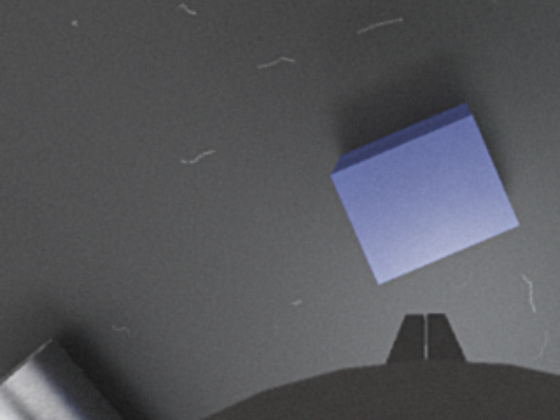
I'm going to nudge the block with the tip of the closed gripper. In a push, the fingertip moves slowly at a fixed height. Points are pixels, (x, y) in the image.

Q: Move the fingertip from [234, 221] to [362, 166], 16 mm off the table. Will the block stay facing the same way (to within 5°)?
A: No
